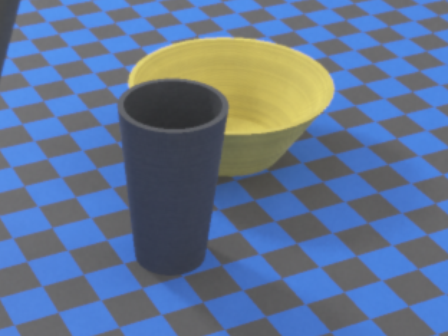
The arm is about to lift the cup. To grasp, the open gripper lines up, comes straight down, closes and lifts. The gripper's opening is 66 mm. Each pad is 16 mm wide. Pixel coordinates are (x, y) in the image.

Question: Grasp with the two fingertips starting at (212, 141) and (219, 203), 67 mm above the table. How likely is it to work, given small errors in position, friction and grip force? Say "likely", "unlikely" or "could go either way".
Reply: unlikely
